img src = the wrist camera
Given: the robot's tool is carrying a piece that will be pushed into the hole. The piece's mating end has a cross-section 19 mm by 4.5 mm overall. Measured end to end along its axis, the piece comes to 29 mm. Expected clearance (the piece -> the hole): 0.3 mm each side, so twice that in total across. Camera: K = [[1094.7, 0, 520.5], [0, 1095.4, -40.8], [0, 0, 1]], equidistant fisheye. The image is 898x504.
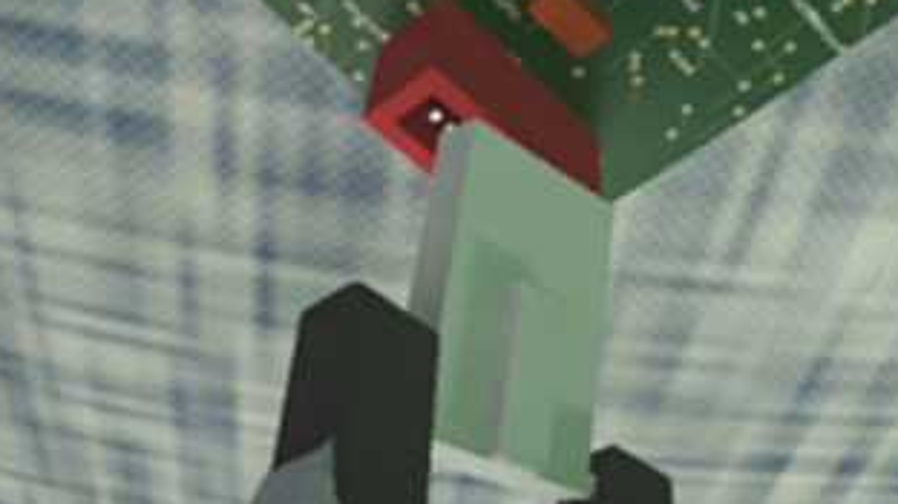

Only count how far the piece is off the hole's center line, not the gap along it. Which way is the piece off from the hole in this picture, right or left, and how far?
Right, 4.3 mm
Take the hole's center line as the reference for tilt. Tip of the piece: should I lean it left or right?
Left.
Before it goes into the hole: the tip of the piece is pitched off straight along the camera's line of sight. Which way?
Toward the lens
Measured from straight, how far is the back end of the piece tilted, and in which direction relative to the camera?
21°, away from the camera
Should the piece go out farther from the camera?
Yes
